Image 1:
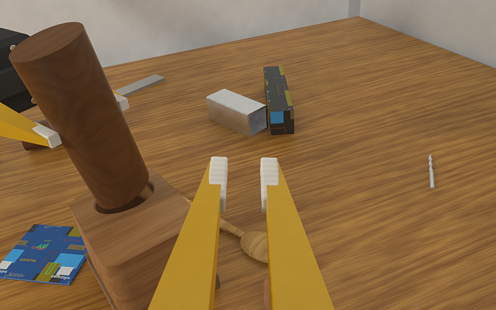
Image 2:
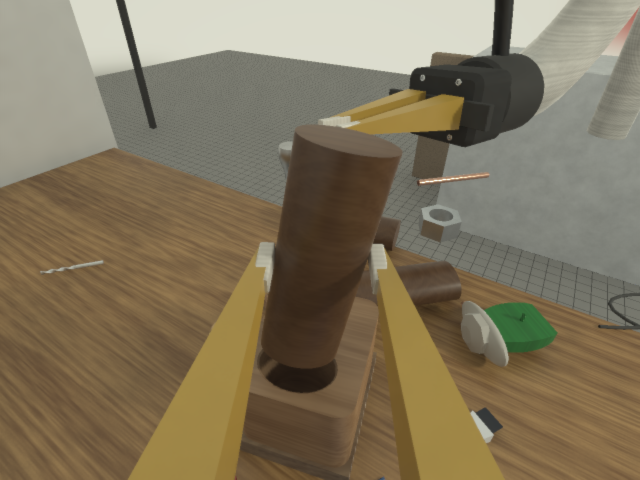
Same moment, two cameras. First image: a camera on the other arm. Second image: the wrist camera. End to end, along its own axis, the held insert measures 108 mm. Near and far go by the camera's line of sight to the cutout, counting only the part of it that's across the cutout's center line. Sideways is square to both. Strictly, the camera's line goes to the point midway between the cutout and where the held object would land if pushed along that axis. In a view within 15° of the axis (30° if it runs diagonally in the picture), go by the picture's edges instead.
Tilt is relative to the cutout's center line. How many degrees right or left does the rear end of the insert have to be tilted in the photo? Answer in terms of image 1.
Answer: 8° right.
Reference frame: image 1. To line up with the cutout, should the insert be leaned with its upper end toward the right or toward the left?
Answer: Its upper end should be leaned toward the right.
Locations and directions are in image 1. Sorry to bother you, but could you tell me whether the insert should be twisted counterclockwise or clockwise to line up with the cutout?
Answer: Clockwise
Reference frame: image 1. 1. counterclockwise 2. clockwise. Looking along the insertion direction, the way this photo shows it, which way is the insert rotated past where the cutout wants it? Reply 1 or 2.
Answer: 1
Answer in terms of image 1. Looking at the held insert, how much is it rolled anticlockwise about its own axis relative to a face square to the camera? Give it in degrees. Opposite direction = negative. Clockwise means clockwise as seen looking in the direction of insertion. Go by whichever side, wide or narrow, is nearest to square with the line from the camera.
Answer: 23
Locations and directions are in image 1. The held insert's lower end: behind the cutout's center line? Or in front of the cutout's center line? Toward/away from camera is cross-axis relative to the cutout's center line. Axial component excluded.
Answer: In front
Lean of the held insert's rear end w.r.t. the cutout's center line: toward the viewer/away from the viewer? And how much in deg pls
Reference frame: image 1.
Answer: 8° toward
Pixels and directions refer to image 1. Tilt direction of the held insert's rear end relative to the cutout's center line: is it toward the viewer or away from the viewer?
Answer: Toward
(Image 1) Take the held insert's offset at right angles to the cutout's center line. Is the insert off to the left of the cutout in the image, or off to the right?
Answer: It's off to the right.
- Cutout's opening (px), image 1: (124, 195)
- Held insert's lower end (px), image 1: (123, 186)
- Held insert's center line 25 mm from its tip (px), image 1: (110, 160)
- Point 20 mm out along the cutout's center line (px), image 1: (117, 172)
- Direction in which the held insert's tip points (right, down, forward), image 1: [0.15, 0.71, 0.69]
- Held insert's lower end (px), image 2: (299, 344)
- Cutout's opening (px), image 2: (297, 363)
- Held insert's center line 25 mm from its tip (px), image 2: (307, 309)
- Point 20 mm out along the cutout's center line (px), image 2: (295, 338)
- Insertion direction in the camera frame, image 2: [-0.01, 0.81, 0.59]
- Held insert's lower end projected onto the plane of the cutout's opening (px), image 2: (299, 357)
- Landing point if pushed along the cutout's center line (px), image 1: (127, 198)
